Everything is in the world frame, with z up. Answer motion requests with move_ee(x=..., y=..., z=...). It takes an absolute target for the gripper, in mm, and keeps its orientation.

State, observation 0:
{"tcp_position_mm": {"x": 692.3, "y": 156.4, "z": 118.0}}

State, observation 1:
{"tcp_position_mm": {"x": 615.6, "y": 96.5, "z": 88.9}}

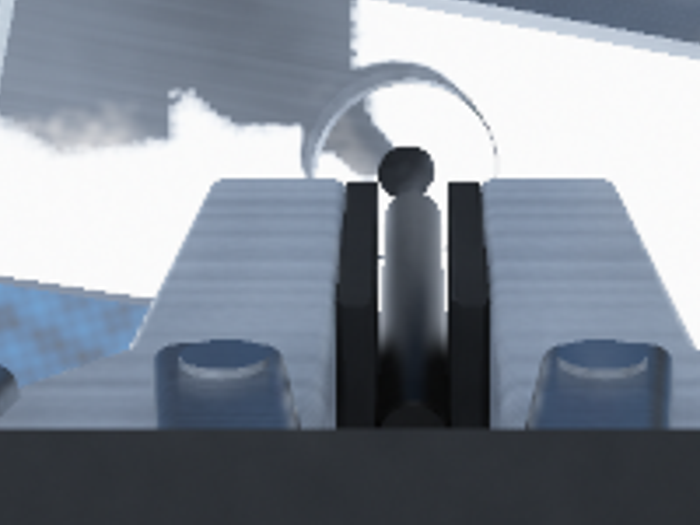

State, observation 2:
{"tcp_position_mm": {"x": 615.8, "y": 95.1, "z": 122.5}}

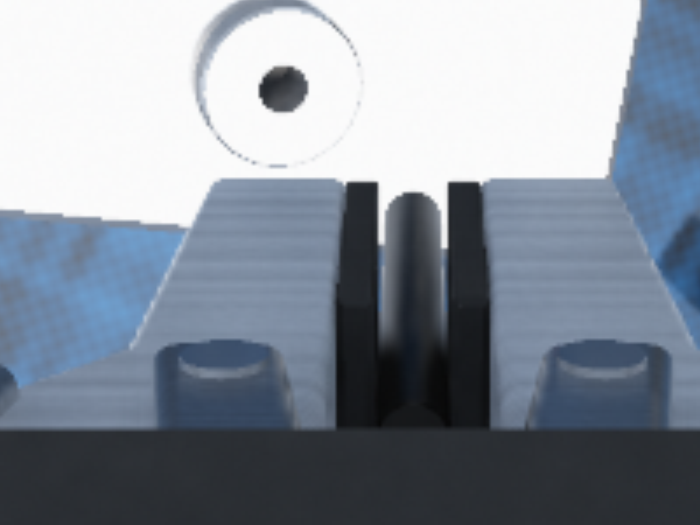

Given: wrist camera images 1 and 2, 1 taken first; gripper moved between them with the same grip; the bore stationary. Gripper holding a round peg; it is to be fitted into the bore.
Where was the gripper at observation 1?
{"x": 615.6, "y": 96.5, "z": 88.9}
